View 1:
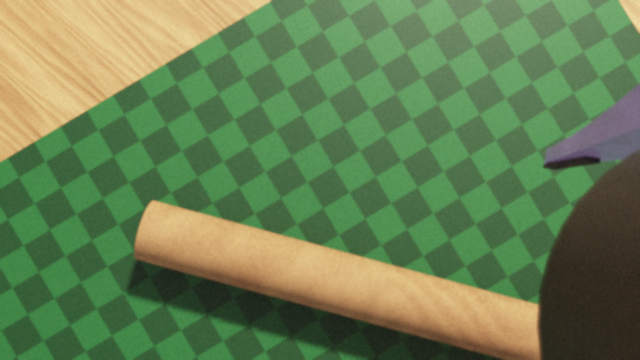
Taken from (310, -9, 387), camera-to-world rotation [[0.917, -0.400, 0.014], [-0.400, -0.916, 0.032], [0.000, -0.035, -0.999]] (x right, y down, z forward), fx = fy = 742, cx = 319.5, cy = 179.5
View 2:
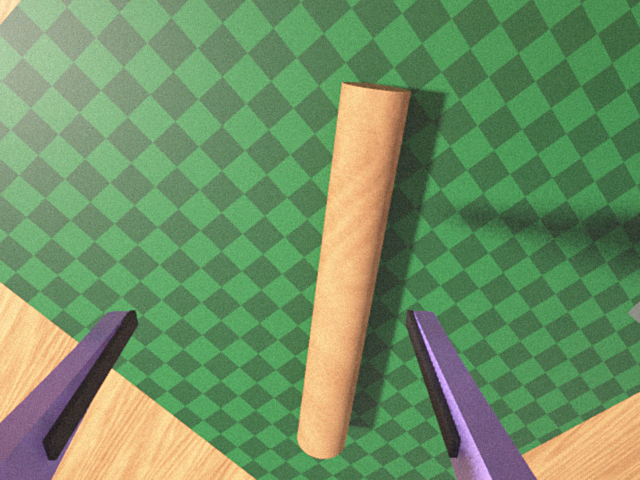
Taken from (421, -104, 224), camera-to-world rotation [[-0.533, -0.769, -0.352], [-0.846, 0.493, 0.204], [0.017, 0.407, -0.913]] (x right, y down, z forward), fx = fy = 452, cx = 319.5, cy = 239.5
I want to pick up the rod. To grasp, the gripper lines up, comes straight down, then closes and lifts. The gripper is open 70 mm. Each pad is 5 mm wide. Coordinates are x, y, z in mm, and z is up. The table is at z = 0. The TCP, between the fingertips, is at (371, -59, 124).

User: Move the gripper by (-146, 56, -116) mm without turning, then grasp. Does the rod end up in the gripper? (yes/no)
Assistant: yes

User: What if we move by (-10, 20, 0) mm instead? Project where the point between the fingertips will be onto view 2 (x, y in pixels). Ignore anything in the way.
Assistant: (234, 373)

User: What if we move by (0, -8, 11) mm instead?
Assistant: (298, 326)

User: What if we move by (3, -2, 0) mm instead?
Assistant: (273, 306)

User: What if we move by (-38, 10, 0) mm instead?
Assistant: (317, 423)

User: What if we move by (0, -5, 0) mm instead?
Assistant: (289, 307)

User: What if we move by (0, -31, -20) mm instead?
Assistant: (368, 228)

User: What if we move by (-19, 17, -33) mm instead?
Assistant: (270, 324)

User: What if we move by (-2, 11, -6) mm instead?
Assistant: (244, 327)
